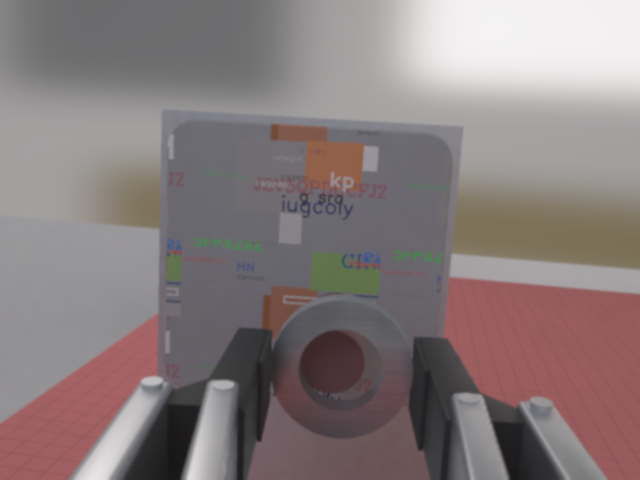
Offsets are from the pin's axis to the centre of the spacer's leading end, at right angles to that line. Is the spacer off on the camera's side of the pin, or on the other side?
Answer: the camera's side
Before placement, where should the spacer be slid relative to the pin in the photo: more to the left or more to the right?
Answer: It should be slid more to the left.
